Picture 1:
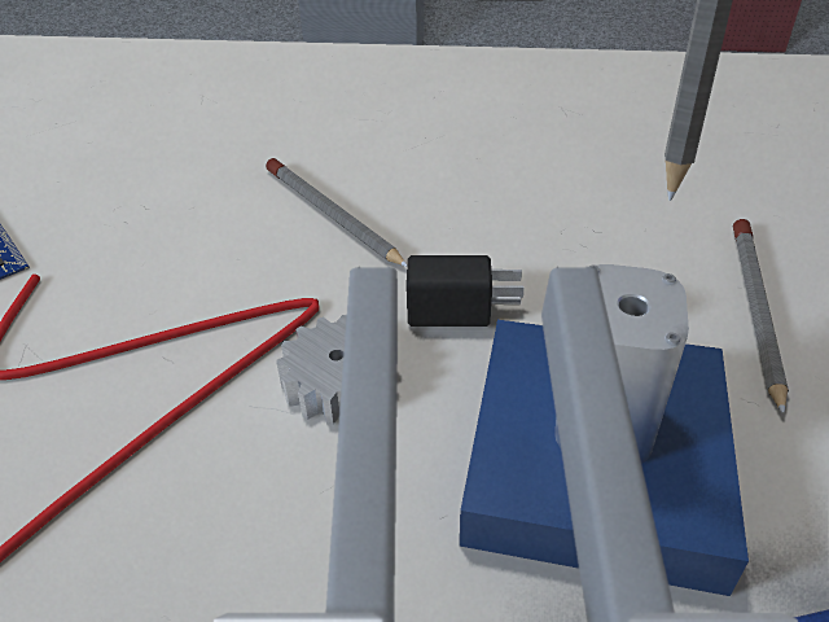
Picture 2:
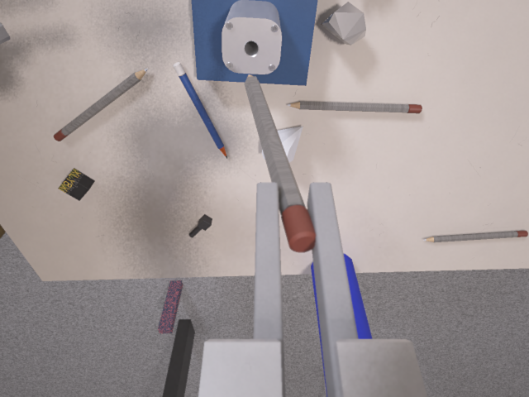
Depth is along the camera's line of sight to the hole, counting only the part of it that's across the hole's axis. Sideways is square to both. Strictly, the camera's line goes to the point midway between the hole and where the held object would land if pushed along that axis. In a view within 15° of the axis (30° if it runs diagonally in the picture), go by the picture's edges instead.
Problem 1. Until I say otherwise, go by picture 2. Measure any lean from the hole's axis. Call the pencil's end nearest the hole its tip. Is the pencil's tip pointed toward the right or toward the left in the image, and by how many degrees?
Toward the left, 9°
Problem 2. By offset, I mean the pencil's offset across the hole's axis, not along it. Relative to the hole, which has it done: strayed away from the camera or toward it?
away
